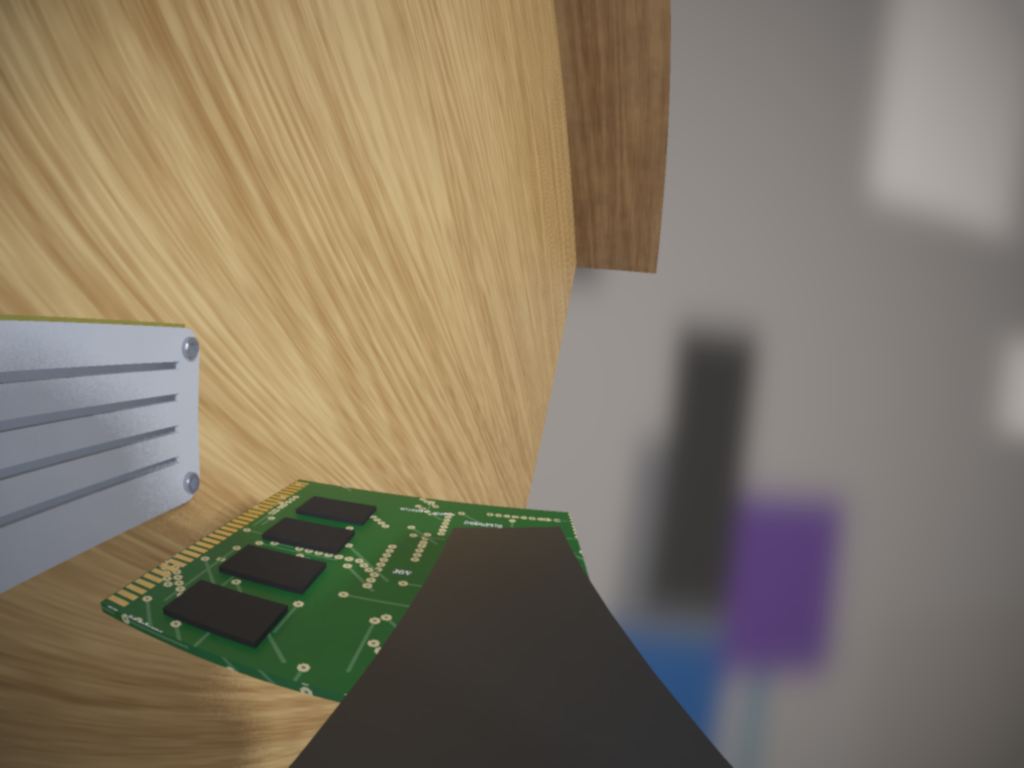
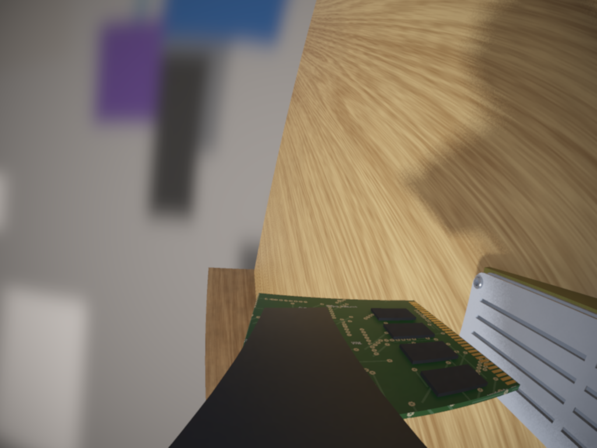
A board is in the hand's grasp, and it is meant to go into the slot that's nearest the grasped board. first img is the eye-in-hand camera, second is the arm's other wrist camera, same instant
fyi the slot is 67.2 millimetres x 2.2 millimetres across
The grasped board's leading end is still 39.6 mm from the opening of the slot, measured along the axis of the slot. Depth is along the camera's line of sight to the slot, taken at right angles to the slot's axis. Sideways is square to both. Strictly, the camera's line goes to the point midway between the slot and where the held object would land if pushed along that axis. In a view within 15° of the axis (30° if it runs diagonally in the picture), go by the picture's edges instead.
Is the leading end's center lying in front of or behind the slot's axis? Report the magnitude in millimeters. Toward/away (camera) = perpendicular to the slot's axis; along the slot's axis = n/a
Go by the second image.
in front, 0.2 mm
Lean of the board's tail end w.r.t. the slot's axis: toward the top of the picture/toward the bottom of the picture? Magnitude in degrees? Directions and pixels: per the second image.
0°
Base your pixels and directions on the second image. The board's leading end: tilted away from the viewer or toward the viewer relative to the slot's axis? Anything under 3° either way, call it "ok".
ok
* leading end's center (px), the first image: (224, 528)
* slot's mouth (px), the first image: (96, 488)
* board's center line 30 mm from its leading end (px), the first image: (370, 560)
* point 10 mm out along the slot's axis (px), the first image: (122, 497)
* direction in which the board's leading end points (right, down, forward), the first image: [-1.00, -0.09, 0.02]
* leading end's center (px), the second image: (454, 334)
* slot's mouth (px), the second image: (525, 324)
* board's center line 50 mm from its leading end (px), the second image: (307, 338)
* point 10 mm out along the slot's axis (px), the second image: (510, 326)
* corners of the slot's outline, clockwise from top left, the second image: (481, 297), (585, 354), (582, 360), (480, 301)
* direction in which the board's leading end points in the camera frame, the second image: [1.00, 0.09, 0.04]
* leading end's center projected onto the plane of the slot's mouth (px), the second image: (525, 324)
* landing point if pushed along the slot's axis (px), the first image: (95, 488)
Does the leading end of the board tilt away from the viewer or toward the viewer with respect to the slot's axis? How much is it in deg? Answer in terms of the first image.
0°
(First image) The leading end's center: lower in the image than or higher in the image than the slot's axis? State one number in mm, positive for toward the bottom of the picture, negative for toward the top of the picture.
+0.2
